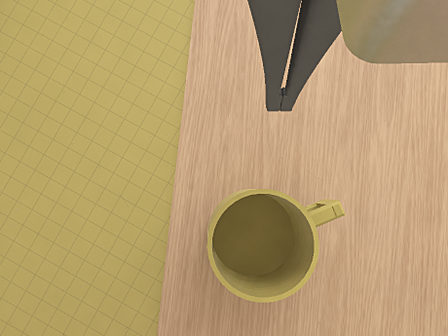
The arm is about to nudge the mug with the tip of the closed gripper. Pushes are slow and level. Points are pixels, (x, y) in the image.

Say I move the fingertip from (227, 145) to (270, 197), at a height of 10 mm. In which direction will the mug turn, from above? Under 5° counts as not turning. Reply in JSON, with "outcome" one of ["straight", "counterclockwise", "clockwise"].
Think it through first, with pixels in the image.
In the image, it goes mostly down.
The center of mass is at (262, 234).
The push's line passes right of the center of mass.
Pushing down, right of the center of mass, turns it clockwise.
Answer: {"outcome": "clockwise"}
